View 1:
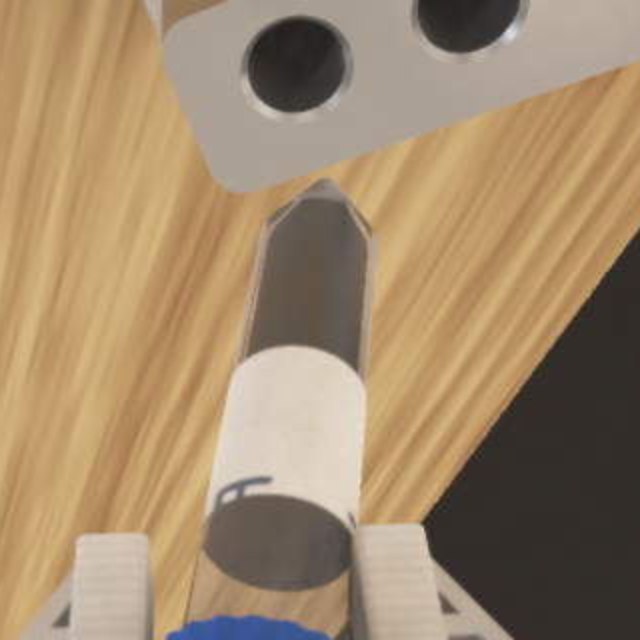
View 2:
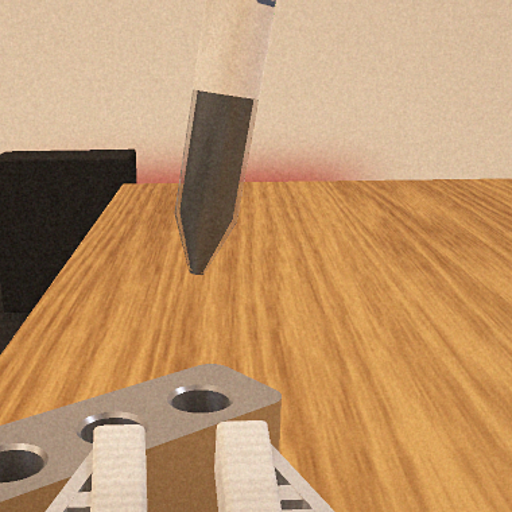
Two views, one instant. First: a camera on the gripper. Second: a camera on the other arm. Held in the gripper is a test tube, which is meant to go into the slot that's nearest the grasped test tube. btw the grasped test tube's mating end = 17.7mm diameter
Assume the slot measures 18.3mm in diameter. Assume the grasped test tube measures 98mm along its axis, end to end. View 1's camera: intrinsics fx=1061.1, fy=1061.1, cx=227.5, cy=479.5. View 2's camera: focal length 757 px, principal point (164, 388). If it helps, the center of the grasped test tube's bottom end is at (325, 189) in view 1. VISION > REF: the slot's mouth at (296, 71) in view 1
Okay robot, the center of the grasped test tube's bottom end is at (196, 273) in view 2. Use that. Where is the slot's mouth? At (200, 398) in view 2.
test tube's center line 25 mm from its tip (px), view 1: (312, 286)
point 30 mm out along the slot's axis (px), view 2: (200, 306)
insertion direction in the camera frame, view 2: [0.03, 0.91, 0.41]
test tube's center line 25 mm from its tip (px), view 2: (211, 184)
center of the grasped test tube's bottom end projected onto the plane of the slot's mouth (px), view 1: (304, 64)
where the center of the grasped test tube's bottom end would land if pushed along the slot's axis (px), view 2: (197, 400)
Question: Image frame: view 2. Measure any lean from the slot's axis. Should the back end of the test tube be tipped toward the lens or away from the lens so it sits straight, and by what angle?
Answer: Toward the lens, 2°
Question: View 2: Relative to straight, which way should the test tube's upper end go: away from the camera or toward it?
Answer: Its upper end should go toward the camera.
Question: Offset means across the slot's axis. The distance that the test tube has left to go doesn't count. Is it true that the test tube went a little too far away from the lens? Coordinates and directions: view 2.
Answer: No
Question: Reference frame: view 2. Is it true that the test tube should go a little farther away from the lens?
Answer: Yes
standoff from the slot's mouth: 40.5 mm
